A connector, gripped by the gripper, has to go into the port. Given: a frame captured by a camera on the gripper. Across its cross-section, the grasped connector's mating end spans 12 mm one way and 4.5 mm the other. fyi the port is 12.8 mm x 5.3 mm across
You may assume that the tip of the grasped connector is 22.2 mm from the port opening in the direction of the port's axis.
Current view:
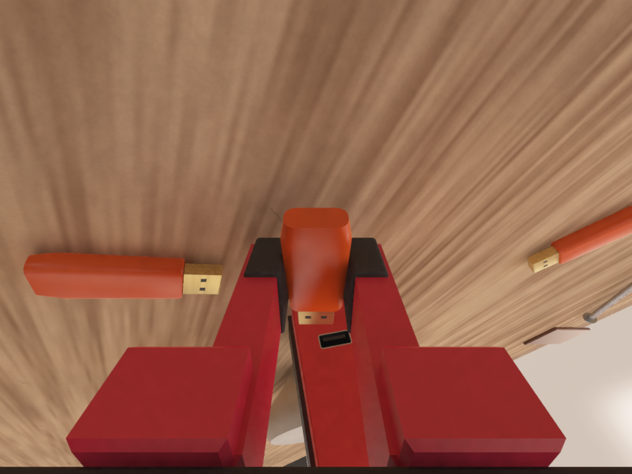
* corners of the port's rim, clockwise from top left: (318, 335), (347, 330), (351, 342), (321, 348)
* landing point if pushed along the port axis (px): (313, 342)
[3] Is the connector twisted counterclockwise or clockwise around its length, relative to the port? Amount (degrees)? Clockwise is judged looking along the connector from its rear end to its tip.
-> 12° clockwise
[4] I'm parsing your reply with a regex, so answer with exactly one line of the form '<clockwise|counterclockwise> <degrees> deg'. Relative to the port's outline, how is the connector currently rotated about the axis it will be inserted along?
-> clockwise 12 deg
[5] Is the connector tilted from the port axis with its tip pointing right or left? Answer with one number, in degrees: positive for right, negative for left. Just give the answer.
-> 3
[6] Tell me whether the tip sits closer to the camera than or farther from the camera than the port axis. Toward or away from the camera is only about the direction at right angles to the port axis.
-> closer
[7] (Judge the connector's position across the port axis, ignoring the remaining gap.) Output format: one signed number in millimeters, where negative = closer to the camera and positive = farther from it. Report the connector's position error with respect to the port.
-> -3
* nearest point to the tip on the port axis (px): (340, 314)
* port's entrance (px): (335, 339)
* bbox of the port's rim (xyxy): [318, 330, 351, 348]
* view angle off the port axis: 23°
